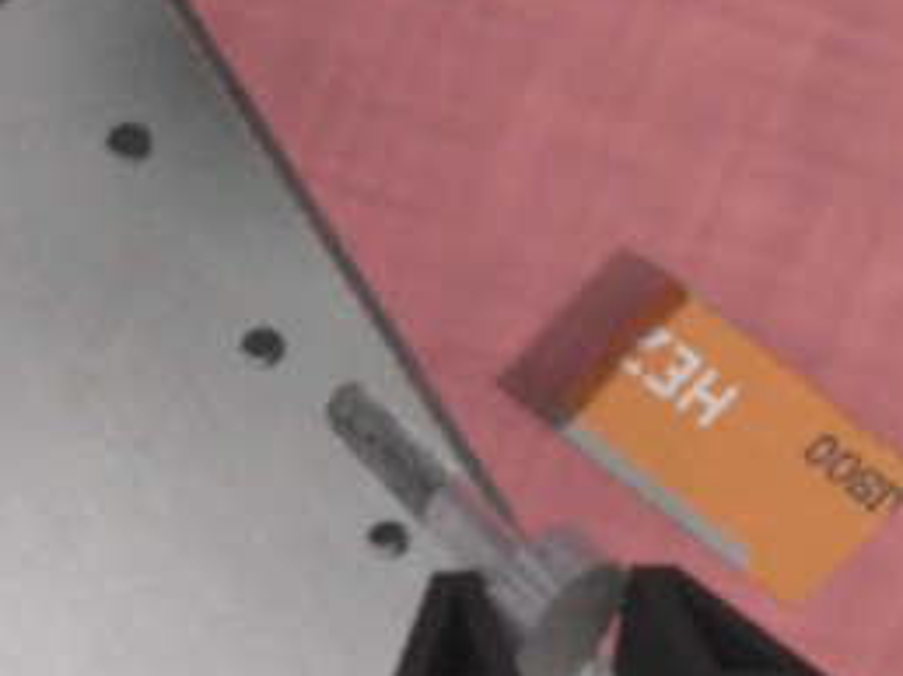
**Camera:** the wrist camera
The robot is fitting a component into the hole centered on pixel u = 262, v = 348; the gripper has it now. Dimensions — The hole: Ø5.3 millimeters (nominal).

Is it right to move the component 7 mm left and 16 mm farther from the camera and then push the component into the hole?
No. Tilt the component's back end 30 degrees left and 17 degrees closer to the camera, pivoting on its leading end. Then make that move, and push it straight in.

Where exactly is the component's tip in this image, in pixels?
(343, 401)

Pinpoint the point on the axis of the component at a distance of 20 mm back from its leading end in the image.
(519, 580)

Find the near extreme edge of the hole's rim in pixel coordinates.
(258, 327)

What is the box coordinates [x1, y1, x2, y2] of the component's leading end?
[321, 376, 364, 425]

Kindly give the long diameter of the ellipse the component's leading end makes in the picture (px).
58 px

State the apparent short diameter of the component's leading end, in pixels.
31 px

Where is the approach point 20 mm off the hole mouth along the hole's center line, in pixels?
(279, 465)

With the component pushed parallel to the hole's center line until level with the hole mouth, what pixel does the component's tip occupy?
(299, 212)

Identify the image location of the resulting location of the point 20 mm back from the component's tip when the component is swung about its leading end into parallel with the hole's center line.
(384, 577)

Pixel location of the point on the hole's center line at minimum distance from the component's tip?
(294, 571)

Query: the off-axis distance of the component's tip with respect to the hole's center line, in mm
17 mm
